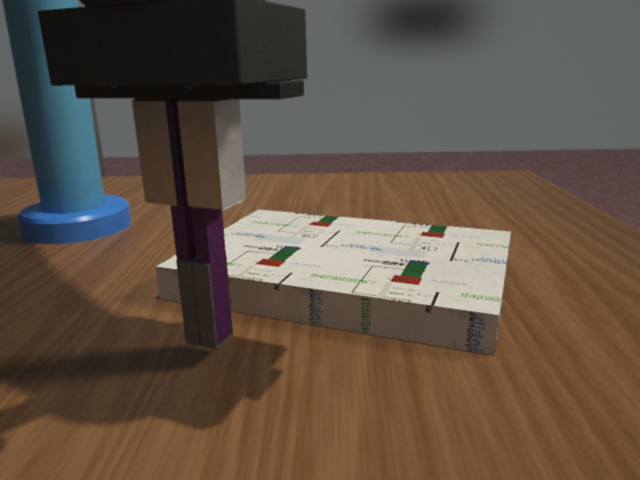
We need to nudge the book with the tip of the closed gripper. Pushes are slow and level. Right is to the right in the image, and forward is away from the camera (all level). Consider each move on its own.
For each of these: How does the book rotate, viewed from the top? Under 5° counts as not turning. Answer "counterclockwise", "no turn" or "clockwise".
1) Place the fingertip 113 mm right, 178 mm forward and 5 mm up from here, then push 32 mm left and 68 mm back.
no turn
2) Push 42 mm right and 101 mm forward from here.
clockwise
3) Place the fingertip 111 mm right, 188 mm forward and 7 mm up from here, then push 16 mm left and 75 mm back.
clockwise
